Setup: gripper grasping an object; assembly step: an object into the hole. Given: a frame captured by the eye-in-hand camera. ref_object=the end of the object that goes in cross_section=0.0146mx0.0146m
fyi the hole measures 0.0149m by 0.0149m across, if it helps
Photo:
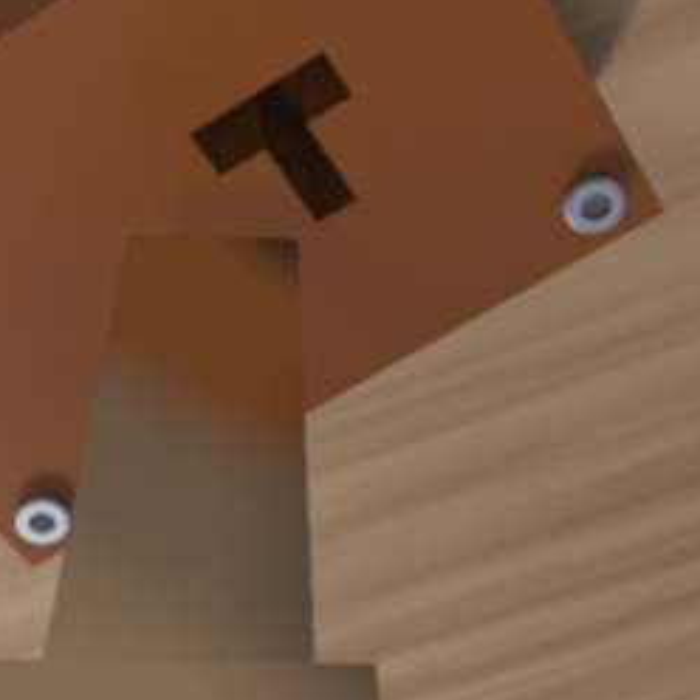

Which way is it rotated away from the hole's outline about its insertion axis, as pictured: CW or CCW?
CW

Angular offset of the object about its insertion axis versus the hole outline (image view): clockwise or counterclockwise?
clockwise

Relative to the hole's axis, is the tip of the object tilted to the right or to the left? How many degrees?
3.2° right

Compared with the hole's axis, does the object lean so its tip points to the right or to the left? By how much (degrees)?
3.2° right

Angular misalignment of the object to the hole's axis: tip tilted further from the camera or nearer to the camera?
Further

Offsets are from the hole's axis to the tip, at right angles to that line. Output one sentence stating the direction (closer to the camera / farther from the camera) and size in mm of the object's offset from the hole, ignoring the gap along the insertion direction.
The object is 5.2 mm farther from the camera.

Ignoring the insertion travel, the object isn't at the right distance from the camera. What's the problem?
It's too far from the camera.
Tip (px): (213, 314)
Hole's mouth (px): (297, 153)
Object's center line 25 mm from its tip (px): (203, 445)
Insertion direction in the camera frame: [-0.09, -0.58, 0.81]
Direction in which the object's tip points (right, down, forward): [-0.01, -0.47, 0.88]
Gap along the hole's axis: 18.7 mm
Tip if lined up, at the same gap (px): (315, 248)
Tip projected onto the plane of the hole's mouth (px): (204, 215)
